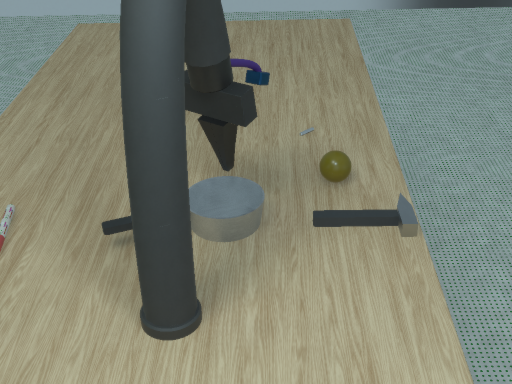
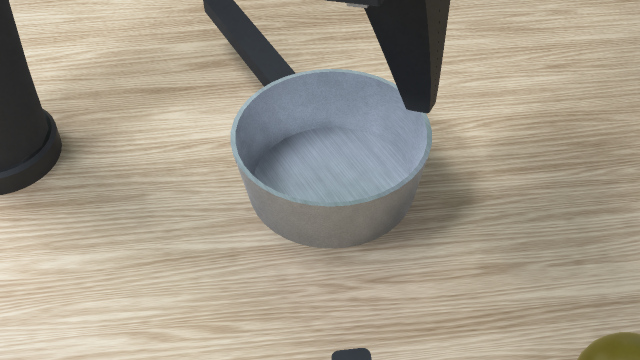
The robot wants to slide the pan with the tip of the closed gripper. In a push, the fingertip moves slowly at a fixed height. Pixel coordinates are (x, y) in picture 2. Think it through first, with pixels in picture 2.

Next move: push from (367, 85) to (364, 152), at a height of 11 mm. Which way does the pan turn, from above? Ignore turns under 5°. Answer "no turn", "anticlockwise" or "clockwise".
Center of mass: (324, 156)
Looking along the push, its line passes 29 mm left of the center of mass.
Pushing on the left turns it clockwise.
Answer: clockwise
